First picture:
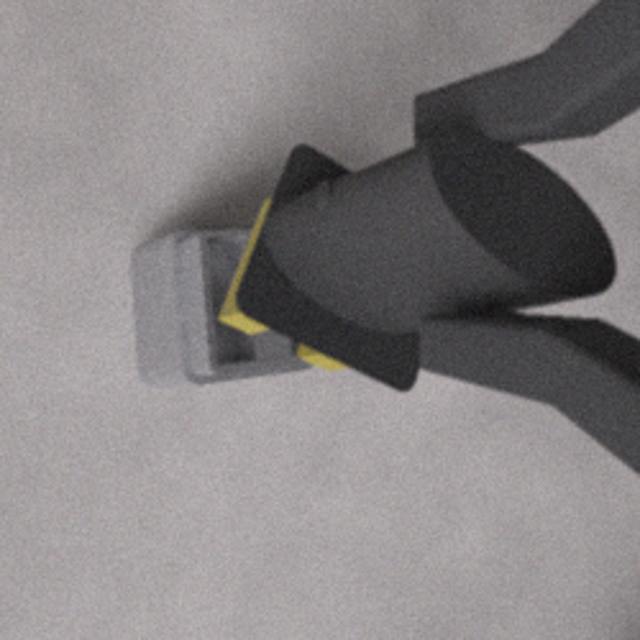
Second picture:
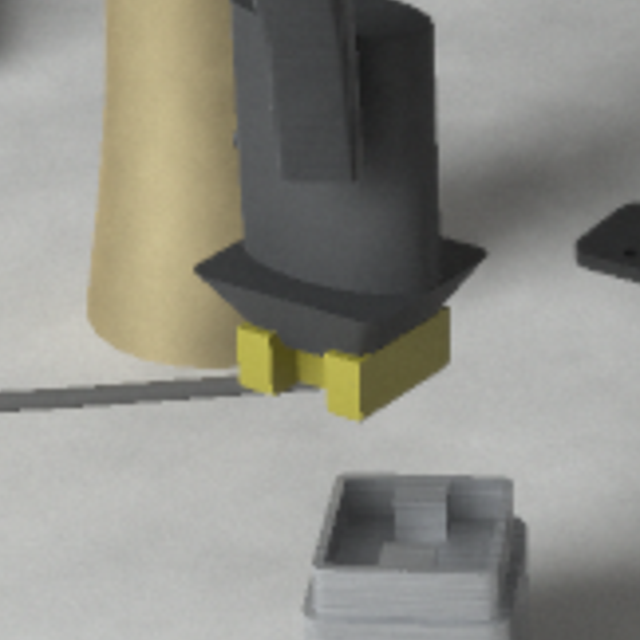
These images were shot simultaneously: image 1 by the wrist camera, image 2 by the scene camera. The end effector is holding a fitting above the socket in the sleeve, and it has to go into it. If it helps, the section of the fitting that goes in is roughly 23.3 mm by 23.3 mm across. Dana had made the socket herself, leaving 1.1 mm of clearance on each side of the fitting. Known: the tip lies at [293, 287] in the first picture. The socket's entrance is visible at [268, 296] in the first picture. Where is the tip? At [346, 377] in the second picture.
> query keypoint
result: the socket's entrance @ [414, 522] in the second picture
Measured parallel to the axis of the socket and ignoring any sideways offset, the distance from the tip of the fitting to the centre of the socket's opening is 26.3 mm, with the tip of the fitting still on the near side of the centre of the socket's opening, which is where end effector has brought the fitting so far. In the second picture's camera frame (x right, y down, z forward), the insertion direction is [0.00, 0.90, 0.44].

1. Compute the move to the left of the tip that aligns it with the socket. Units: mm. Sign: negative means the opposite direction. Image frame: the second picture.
-9.6

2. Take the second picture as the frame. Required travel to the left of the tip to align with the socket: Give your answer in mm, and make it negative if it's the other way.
-9.6

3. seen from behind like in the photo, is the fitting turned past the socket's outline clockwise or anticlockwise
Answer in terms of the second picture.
clockwise

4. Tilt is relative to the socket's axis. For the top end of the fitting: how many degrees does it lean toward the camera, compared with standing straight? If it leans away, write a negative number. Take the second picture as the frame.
-2.9°

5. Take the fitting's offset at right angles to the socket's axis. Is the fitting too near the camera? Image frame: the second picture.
No

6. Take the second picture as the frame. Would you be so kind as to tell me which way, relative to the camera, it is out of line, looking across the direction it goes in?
Away from the camera

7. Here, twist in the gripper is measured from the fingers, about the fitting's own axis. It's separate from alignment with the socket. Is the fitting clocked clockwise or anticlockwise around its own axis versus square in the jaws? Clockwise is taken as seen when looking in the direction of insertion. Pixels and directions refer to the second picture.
Clockwise

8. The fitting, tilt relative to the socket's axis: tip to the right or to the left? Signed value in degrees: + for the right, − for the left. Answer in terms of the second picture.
-0.5
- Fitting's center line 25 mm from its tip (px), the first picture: [372, 263]
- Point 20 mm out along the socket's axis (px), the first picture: [320, 287]
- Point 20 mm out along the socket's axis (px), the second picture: [410, 413]
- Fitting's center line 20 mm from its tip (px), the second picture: [341, 260]
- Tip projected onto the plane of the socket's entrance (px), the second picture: [353, 521]
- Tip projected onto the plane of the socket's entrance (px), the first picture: [226, 300]

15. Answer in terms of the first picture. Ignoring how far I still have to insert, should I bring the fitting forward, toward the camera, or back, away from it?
I should bring it back.
